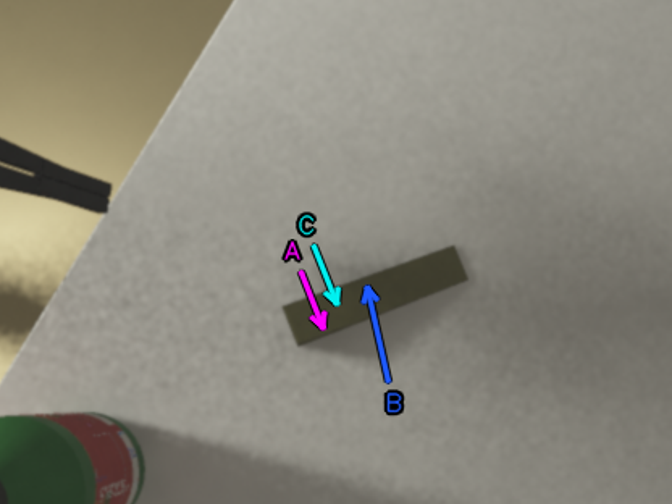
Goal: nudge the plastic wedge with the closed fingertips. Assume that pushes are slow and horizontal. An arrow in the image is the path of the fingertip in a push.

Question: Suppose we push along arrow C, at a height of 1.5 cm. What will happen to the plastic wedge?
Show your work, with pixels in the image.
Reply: The push goes from [314, 246] to [336, 303].
In the image, it goes mostly down.
The center of mass is at [354, 303].
The push's line passes left of the center of mass.
Pushing down, left of the center of mass, turns it counterclockwise.
Answer: It slides, and turns counterclockwise by about 15° (seen from above).
